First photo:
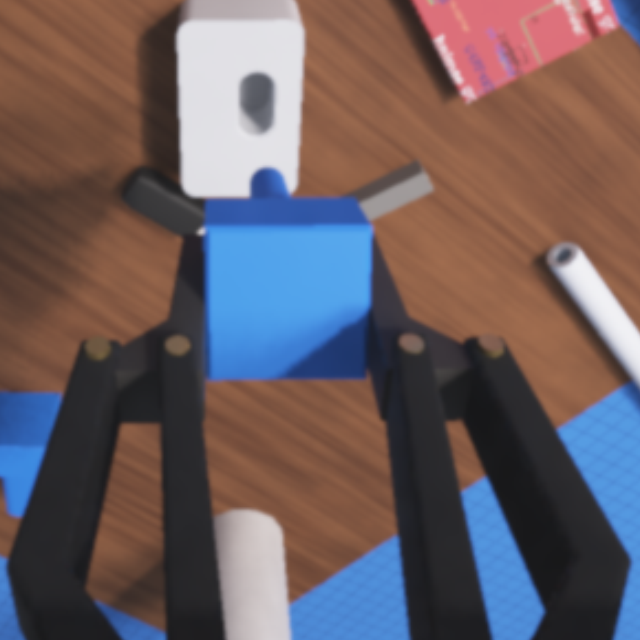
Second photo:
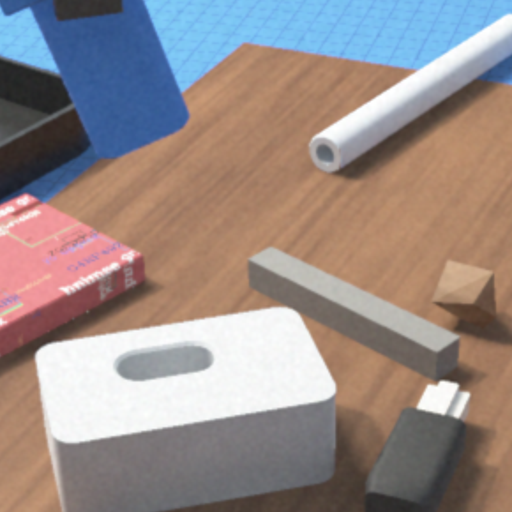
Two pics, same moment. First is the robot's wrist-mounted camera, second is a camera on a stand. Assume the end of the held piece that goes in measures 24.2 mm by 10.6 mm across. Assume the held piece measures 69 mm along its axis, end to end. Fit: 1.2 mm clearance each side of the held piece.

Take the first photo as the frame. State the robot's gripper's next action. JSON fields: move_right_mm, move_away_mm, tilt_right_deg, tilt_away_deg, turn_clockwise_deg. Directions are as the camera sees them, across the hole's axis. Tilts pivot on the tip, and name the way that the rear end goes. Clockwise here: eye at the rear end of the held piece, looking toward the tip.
{"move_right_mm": -0.3, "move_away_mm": 1.2, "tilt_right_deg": -2, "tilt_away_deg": 17, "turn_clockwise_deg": 0}
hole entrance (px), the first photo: [256, 106]
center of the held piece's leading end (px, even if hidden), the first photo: [267, 205]
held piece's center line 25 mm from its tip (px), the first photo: [272, 234]
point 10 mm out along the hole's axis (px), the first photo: [257, 118]
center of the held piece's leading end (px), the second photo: [144, 137]
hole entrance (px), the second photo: [165, 360]
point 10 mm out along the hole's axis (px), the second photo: [163, 329]
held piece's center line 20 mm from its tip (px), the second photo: [114, 66]
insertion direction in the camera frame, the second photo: [0.06, 0.82, 0.57]
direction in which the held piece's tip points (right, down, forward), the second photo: [0.35, 0.73, 0.58]
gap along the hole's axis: 66.0 mm
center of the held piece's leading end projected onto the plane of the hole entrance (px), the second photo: [161, 360]
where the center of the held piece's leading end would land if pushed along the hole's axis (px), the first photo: [256, 103]
